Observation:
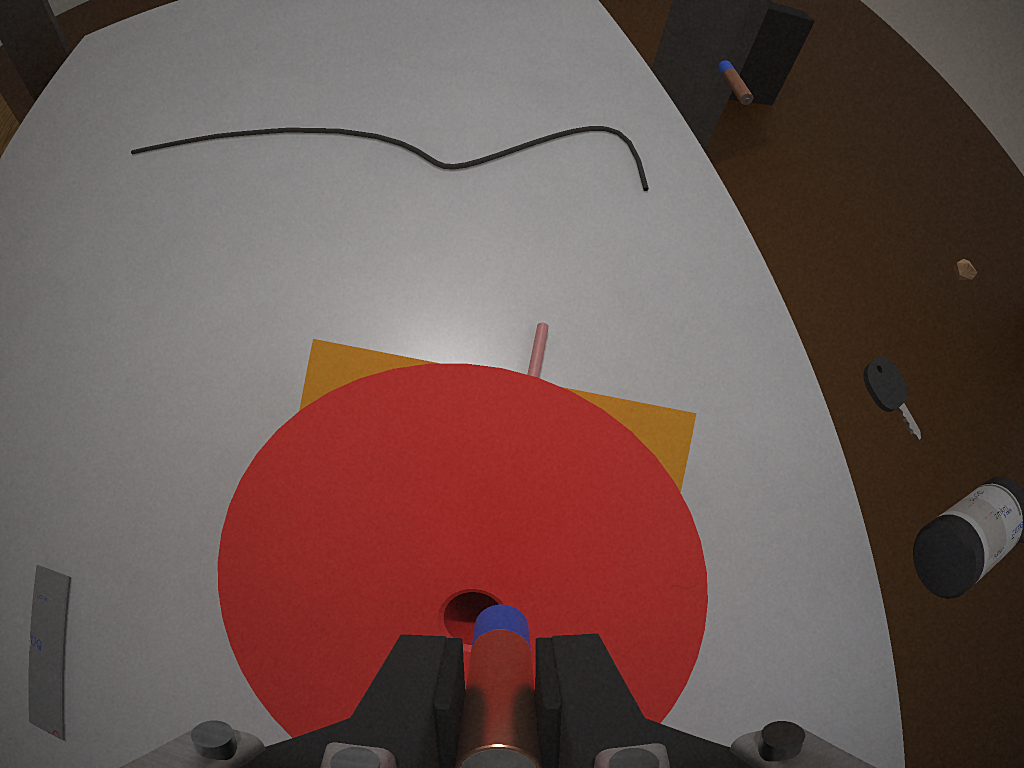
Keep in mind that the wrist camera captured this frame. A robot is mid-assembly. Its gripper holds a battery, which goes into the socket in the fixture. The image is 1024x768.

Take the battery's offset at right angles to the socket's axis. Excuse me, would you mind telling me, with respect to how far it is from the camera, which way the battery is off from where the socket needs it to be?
Too near the camera

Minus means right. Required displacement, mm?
5.8 mm
